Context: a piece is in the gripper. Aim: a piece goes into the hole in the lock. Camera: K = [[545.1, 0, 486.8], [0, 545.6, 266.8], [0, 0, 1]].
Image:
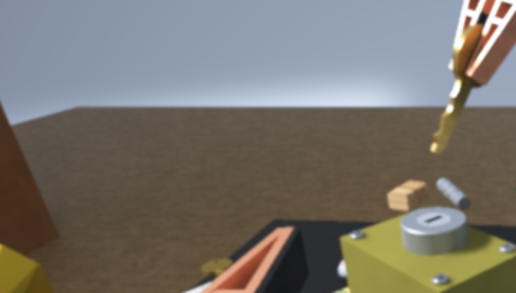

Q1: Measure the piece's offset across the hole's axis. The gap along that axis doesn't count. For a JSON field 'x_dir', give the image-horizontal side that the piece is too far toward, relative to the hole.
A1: right

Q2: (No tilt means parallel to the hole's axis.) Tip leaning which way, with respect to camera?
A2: Toward the camera.

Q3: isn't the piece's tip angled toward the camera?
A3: yes

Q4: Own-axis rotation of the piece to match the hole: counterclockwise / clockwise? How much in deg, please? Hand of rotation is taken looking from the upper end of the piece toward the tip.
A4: Can't tell exactly from this view: somewhere between 34° clockwise and 1° counterclockwise. A closer look or another angle would help.

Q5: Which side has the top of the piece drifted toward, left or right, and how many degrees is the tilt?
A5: Right, 29°

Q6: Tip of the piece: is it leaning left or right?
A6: Left.

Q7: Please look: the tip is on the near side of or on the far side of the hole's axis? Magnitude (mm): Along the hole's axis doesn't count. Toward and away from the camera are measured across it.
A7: 1 mm to the far side
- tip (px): (434, 151)
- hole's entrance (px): (433, 219)
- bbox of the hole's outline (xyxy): [423, 215, 443, 223]
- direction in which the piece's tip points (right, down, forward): [-0.43, 0.89, 0.18]
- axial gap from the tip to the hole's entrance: 28 mm
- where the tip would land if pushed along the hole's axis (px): (439, 217)
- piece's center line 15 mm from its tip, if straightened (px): (431, 112)
